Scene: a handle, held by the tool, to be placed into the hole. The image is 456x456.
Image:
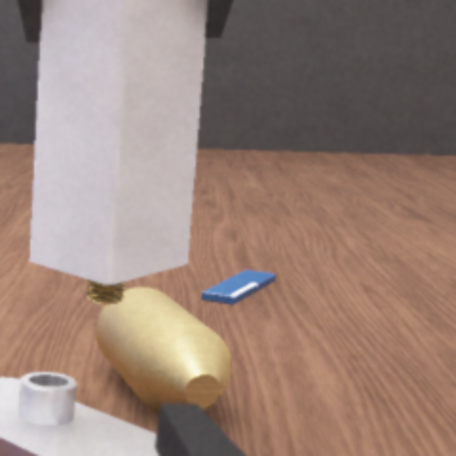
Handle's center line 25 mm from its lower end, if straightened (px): (113, 204)
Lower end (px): (105, 299)
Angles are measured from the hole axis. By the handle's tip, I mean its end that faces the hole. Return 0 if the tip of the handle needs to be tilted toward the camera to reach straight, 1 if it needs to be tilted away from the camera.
0
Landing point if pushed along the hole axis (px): (97, 386)
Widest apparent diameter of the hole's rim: 40 px
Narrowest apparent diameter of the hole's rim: 12 px
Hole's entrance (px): (48, 380)
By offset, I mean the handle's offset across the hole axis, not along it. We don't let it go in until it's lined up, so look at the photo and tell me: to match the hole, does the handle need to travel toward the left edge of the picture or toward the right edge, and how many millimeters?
Toward the left edge, 13.2 mm
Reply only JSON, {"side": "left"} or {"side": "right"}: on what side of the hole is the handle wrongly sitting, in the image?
{"side": "right"}
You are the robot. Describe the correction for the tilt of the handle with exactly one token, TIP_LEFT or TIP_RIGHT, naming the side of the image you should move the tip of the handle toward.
TIP_LEFT
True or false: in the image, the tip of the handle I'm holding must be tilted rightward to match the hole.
False
